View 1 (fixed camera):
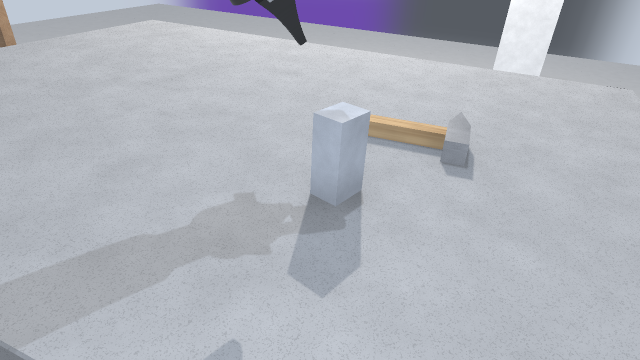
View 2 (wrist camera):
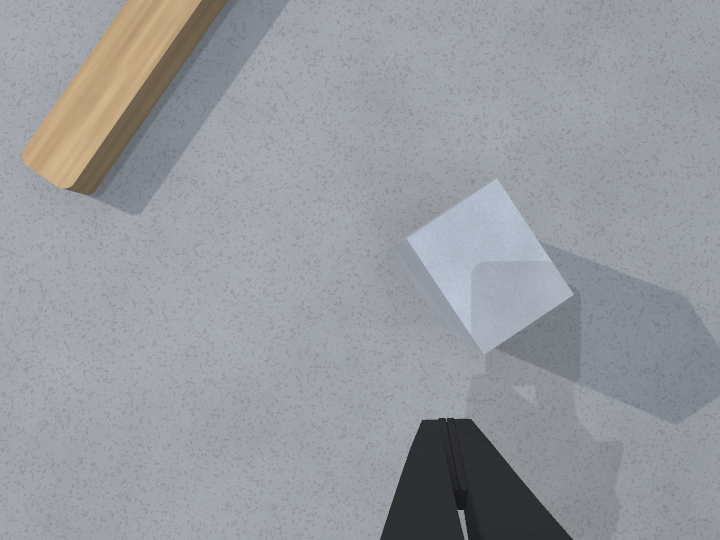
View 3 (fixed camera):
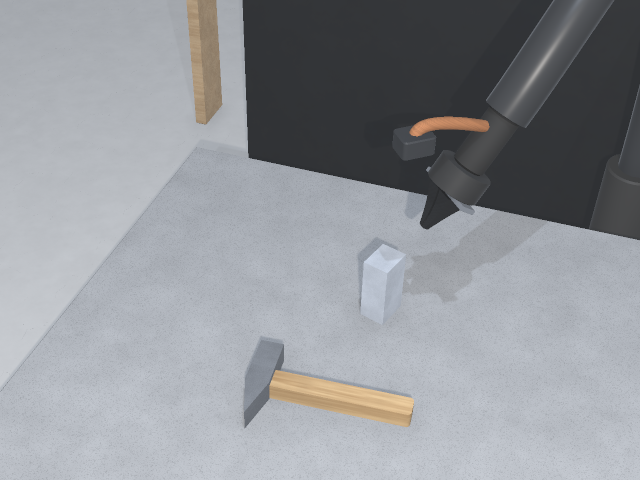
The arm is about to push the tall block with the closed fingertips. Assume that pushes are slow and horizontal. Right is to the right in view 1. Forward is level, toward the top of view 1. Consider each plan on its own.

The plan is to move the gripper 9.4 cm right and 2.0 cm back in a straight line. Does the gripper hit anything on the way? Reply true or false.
false

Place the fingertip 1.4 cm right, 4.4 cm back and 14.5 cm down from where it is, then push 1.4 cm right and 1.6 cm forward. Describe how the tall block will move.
It slides along with almost no turn.

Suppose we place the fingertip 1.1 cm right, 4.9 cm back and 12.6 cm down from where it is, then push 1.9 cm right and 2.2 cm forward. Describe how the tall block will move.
It slides along with almost no turn.

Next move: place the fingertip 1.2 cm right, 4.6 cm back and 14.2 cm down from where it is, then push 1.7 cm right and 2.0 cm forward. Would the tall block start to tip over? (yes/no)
no
